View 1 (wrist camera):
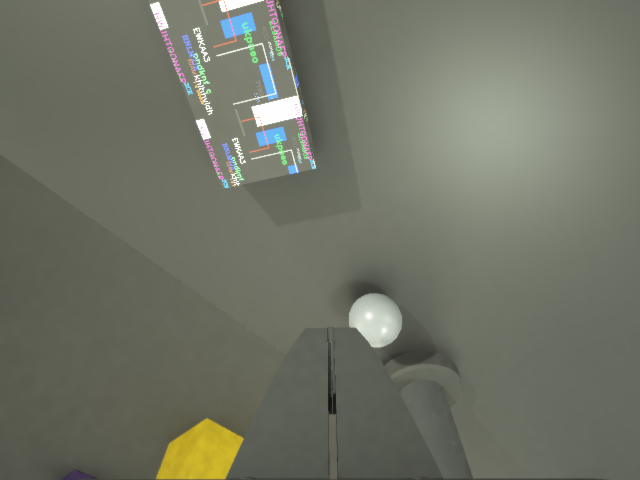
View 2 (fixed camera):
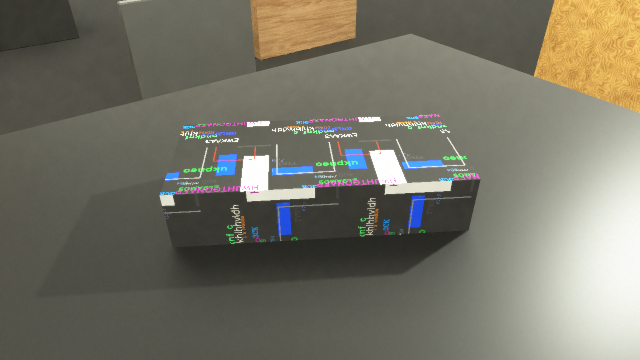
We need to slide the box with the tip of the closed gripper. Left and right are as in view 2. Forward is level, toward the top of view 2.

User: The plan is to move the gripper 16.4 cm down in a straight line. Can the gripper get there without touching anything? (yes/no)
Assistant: yes
